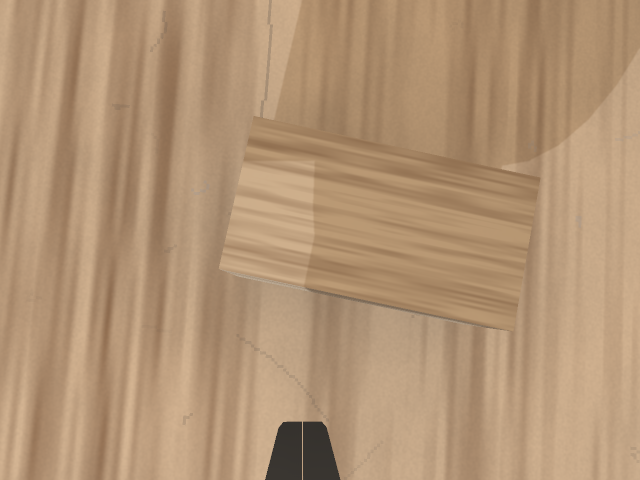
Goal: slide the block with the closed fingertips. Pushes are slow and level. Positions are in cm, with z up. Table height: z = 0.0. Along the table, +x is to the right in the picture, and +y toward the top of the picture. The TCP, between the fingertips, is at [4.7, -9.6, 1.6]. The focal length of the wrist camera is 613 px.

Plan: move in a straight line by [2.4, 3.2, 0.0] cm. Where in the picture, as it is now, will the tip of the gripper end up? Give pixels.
[424, 258]

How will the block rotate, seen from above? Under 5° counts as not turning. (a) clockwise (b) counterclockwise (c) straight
b

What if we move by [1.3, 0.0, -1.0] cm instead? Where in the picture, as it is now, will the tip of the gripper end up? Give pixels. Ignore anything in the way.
[366, 417]
